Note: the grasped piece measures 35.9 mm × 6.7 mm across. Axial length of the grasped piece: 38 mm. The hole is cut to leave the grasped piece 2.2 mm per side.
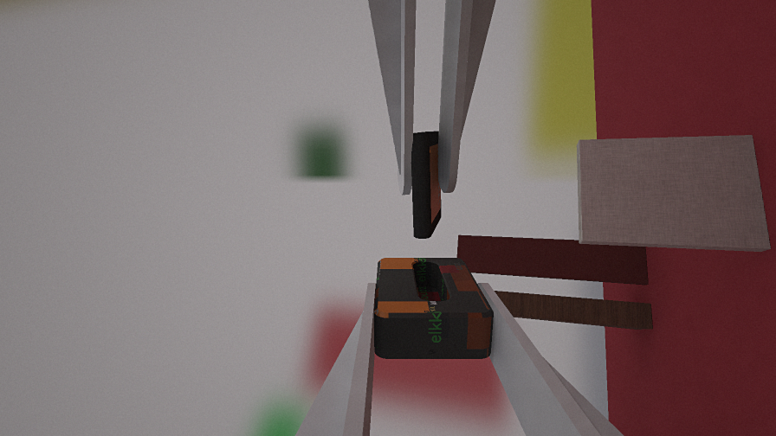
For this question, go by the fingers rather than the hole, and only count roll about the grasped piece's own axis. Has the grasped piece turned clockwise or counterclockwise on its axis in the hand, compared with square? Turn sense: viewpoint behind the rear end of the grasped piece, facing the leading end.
Clockwise
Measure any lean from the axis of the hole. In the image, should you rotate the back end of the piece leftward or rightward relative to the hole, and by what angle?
Rightward, 3°
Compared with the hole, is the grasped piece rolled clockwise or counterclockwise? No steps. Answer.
Clockwise
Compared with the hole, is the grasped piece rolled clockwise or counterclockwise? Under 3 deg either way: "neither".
Clockwise
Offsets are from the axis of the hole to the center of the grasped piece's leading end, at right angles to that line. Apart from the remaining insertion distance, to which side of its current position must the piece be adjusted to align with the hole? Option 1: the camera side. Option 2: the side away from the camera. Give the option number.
1
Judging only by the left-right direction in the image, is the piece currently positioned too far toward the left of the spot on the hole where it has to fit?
Yes
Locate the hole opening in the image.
(429, 277)
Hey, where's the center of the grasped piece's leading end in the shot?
(428, 226)
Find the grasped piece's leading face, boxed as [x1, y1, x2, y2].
[414, 216, 440, 238]
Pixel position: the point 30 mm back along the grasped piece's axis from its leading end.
(426, 153)
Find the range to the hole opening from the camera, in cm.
15.1 cm
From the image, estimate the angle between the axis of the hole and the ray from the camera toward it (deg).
68 deg
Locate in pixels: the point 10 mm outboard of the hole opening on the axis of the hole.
(430, 254)
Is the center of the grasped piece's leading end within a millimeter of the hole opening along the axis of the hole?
No
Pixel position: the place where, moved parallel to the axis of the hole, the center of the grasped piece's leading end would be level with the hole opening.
(427, 268)
